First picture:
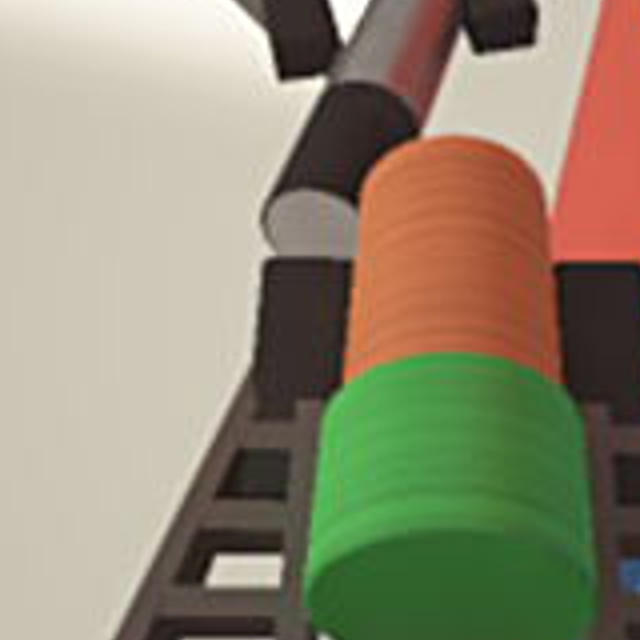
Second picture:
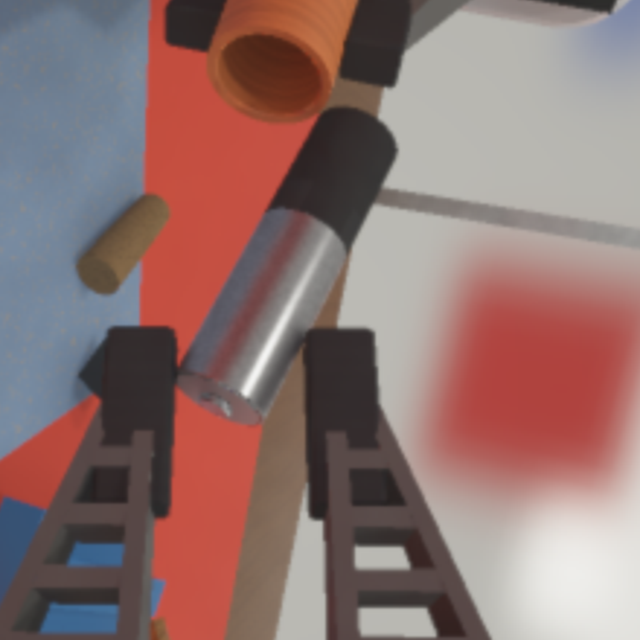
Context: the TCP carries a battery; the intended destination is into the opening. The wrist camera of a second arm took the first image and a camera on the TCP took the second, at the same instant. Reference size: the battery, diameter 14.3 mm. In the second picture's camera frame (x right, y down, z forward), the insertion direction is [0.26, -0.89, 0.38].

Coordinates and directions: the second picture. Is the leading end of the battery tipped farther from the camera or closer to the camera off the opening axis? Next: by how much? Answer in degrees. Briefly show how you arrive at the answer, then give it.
If it were straight, the battery would be seen about 50° from end-on
It's seen about 52° from end-on
Its tail end leans 52 - 50 = 2° farther from the camera, so its leading end points closer to the camera
Answer: Closer, 2°
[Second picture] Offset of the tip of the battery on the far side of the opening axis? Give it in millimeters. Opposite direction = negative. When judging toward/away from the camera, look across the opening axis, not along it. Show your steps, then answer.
The second picture: leading end at (356, 138), opening at (268, 78)
The first picture: leading end at (318, 235), opening at (454, 209)
Let g be the gap along the axis, d the offset away from the second picture's camera, and s the offset to the right in the second picture
s ≈ 16.1 mm
In the second picture it looks 4.2 mm out along the axis: 0.74 g + 0.67 d - 0.05 s = 4.2
In the first picture it looks -3.1 mm out along the axis: 0.66 g - 0.75 d - 0.09 s = -3.1
Solving: g = 2.7 mm, d = 4.5 mm
Answer: 4.5
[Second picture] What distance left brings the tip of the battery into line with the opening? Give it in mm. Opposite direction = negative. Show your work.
Leading end at (356, 138), opening at (268, 78)
Gap along the axis ≈ 2.7 mm
Pushed straight in, it lands at (359, 125)
Its miss has a component of 101.2 px right
Scale that way ≈ 6.29 px/mm
Offset = 101.2 / 6.29 = 16.1 mm
Answer: 16.1
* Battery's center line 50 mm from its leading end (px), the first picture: (417, 10)
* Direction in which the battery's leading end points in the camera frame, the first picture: [-0.21, 0.70, -0.68]
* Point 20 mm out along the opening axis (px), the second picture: (235, 180)
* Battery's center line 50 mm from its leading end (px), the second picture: (217, 400)
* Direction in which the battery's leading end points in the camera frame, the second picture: [0.44, -0.83, 0.34]
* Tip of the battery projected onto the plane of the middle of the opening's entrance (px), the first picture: (316, 251)
